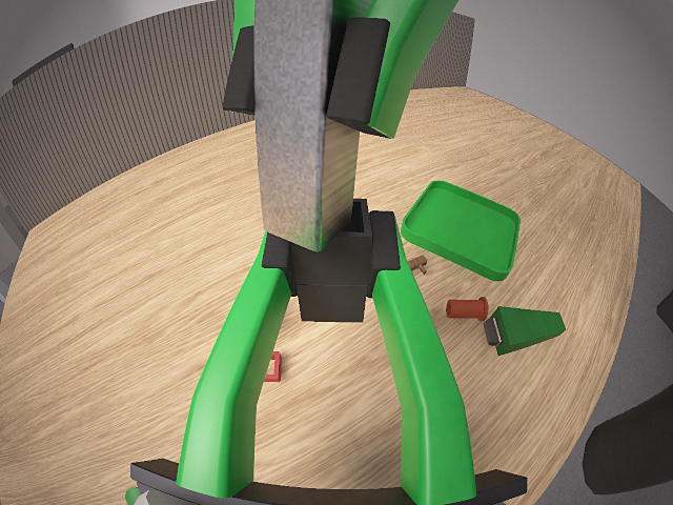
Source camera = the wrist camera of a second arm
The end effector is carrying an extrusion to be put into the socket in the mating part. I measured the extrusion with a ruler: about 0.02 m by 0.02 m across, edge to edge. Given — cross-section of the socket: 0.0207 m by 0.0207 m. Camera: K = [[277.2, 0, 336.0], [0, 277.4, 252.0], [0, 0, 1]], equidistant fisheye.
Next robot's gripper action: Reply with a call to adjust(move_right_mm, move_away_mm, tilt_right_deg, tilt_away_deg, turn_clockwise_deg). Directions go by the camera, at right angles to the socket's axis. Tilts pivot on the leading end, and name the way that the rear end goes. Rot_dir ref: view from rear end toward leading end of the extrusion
adjust(7.8, 11.3, -3, 1, -28)

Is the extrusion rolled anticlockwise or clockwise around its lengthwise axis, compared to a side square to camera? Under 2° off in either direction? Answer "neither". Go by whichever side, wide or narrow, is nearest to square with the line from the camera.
clockwise

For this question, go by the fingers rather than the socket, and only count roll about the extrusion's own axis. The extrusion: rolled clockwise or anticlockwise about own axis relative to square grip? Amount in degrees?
clockwise, 3°
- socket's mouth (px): [332, 215]
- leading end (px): [308, 224]
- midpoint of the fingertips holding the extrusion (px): [308, 120]
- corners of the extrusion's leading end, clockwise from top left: [261, 229], [300, 202], [352, 219], [318, 253]
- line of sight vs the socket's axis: 59°
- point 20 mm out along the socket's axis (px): [331, 159]
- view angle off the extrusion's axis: 57°
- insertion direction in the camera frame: [0.00, 0.78, 0.62]
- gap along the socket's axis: 4 mm
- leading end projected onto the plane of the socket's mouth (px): [309, 234]
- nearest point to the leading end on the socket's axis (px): [332, 205]
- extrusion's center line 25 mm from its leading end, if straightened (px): [303, 143]
